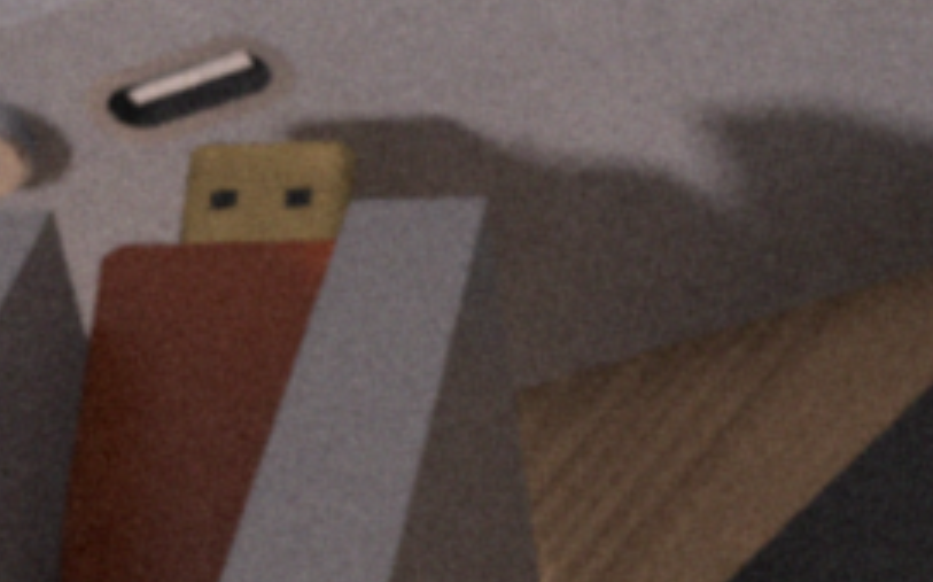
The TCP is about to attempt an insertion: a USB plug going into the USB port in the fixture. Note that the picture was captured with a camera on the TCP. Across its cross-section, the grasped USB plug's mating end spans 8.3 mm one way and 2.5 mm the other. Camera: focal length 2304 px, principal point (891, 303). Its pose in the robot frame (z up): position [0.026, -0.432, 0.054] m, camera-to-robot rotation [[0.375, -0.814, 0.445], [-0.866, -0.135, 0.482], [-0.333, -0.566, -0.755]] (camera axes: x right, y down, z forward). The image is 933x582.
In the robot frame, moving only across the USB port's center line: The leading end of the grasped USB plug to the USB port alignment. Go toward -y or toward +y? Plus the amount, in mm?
3.4 mm +y
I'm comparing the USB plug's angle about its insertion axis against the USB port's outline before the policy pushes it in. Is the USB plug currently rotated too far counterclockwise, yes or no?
No.
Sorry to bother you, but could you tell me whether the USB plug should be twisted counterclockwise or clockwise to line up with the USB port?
Counterclockwise
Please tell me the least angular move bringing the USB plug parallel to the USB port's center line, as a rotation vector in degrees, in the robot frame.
[-5, 9, 8]
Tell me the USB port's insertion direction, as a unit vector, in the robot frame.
[0.87, 0.48, 0.00]
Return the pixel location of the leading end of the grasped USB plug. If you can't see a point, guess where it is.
(274, 152)
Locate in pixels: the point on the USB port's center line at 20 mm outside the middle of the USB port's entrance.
(145, 409)
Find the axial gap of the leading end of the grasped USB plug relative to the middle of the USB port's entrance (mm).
3.9
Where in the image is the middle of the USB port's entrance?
(189, 90)
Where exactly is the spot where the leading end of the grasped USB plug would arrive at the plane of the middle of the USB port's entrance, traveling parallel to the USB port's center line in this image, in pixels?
(280, 95)
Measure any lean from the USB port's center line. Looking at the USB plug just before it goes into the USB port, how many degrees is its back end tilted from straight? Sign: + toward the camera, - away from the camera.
-13.6°
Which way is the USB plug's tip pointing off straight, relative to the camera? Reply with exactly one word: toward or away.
toward
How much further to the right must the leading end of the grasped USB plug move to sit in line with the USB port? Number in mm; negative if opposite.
-4.4
